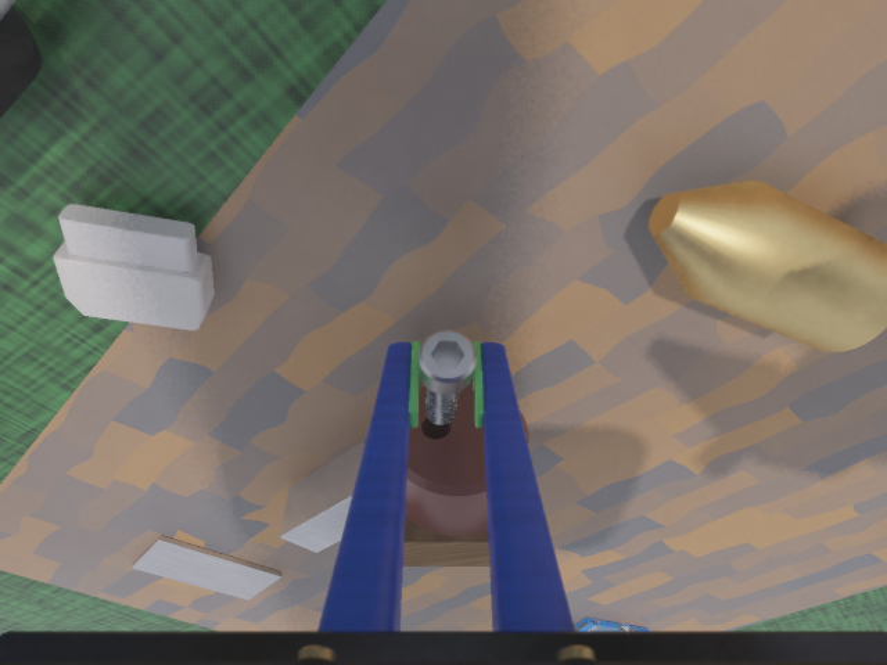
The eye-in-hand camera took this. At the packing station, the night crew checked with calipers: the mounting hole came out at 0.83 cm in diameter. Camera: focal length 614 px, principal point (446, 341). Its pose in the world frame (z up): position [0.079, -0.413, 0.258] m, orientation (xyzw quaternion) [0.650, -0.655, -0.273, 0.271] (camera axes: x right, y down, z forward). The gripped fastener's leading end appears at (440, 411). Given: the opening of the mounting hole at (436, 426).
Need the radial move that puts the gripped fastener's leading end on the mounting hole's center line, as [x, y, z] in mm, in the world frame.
[0.0, 1.4, -0.6]
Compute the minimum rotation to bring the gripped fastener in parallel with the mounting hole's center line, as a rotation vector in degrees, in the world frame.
[0, 20, 3]
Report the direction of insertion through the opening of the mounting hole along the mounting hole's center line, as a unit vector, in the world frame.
[-1.00, 0.00, 0.00]
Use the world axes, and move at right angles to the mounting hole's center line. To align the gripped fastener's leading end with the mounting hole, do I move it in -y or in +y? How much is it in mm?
+y, 1.4 mm
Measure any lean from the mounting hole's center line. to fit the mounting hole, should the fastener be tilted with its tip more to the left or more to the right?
right
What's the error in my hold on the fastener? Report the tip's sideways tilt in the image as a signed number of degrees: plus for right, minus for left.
-3°
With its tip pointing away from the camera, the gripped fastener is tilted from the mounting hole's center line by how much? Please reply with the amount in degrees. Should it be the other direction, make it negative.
20
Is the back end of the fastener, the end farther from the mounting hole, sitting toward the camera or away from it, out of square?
Toward the camera
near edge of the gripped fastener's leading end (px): (440, 425)
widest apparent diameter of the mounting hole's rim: 30 px
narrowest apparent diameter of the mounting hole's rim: 24 px
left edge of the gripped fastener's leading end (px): (426, 411)
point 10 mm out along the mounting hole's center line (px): (435, 403)
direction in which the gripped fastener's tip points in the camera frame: [-0.05, 0.42, 0.91]
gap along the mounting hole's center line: 7.5 mm
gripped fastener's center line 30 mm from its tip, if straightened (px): (438, 330)
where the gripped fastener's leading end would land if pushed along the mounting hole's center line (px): (441, 428)
